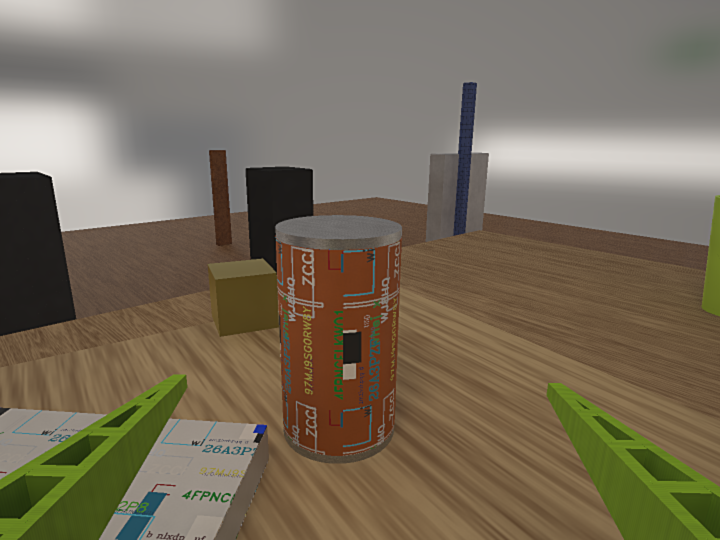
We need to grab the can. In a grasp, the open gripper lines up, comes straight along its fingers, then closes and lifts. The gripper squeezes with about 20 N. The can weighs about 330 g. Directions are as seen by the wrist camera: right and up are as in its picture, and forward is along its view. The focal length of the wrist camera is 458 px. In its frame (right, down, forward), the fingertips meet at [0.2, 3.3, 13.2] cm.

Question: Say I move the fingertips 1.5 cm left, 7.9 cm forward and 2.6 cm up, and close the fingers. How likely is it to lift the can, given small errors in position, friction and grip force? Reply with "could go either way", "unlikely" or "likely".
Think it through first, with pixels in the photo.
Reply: Open fingertips: [219, 283] and [444, 288]
Their height above the table: 10.1 cm
Way in: clear.
Between the pads: nothing. They close 0.4 cm short of it.
Answer: unlikely
